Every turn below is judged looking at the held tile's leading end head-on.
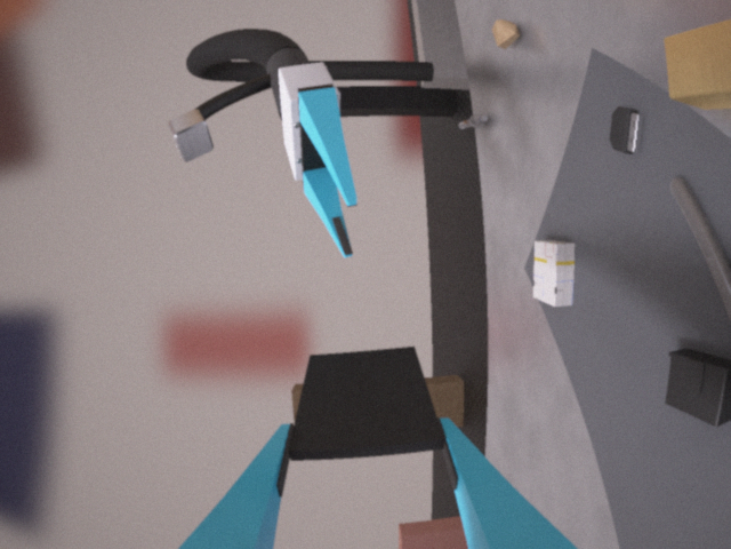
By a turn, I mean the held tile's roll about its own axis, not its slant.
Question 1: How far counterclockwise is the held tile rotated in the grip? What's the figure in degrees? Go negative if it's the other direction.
-3
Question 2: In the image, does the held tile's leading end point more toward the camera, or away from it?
away
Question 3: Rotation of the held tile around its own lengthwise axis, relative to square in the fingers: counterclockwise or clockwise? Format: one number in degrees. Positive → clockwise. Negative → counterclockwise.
3
